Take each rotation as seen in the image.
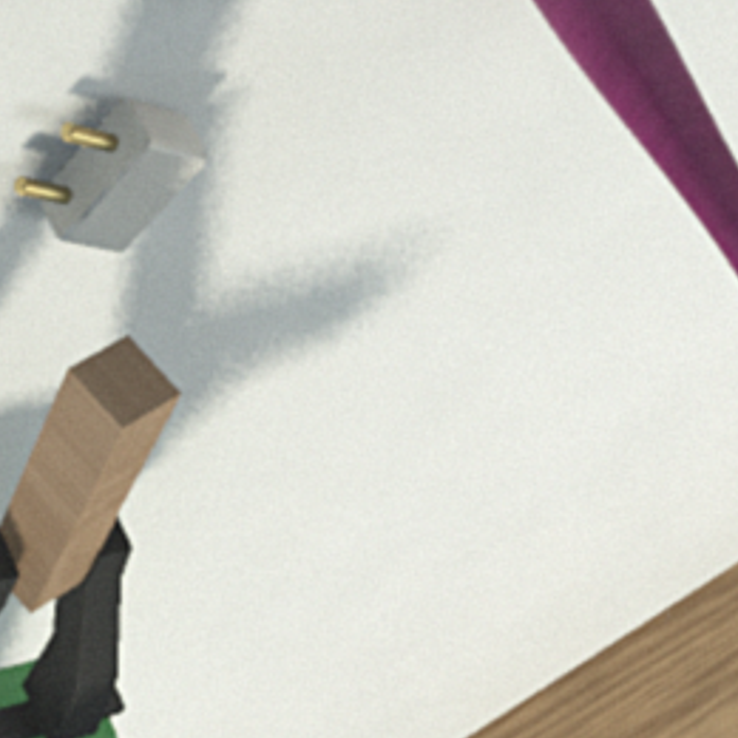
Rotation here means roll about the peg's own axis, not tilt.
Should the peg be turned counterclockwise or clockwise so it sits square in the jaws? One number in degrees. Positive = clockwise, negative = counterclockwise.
19
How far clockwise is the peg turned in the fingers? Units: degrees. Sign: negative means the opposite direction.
-19
